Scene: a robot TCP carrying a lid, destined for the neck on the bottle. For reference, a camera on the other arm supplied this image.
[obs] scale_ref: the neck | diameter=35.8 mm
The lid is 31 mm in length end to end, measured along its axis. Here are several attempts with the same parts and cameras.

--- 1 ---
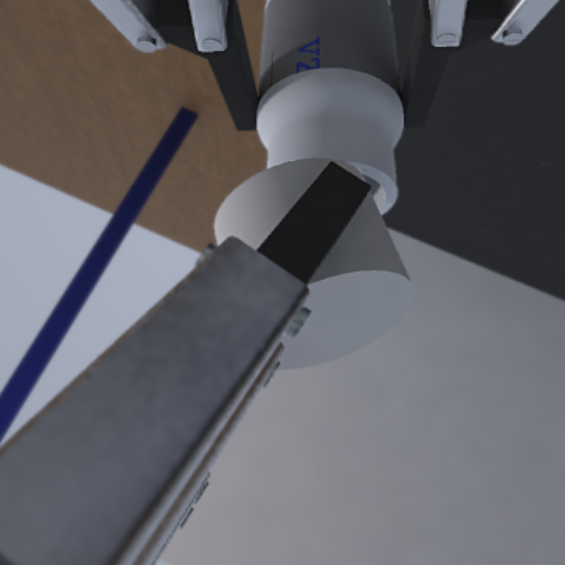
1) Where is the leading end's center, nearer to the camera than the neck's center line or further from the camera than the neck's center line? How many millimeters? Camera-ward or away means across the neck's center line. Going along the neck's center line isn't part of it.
Nearer, 4.9 mm

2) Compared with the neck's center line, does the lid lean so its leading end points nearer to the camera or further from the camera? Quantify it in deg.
Further, 7°

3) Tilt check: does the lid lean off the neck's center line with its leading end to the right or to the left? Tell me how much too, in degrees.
Left, 17°

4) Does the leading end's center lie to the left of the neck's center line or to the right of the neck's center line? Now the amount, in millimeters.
Left, 10.3 mm

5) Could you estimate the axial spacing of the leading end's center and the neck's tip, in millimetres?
6.4 mm

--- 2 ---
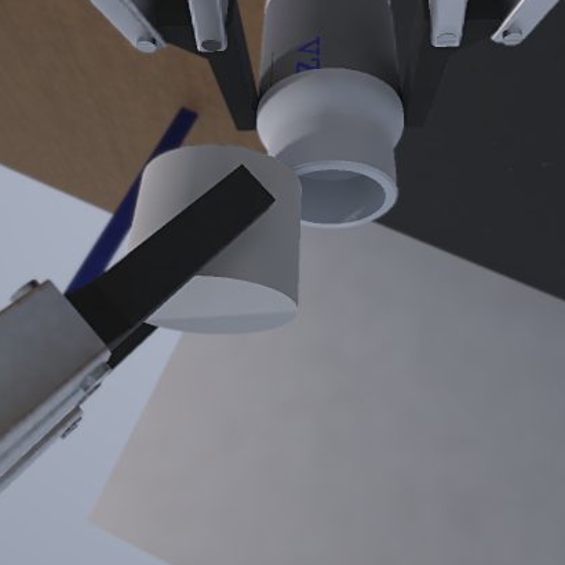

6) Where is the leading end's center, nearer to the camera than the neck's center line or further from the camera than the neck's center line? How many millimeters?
Nearer, 6.5 mm

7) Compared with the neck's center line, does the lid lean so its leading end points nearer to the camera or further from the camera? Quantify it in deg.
Nearer, 2°

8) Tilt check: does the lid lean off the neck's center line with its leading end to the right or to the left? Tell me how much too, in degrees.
Right, 1°

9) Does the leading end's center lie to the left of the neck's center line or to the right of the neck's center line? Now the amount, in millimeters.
Left, 28.8 mm

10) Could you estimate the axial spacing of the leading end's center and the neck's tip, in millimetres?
1.0 mm

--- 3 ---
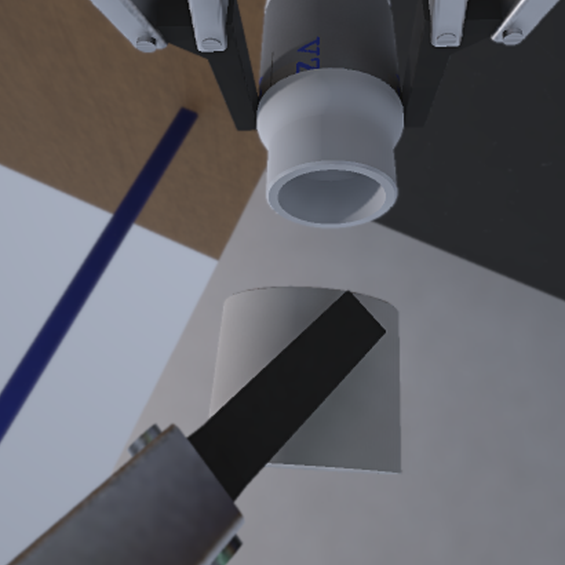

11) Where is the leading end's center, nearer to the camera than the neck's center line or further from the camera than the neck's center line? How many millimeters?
Nearer, 3.5 mm

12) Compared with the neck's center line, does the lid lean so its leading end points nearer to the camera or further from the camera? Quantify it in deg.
Nearer, 7°

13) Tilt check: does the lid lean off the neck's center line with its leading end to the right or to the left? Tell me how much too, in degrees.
Right, 3°

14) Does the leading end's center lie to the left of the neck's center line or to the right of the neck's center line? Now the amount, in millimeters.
Left, 5.3 mm

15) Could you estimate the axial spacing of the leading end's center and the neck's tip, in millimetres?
31.4 mm
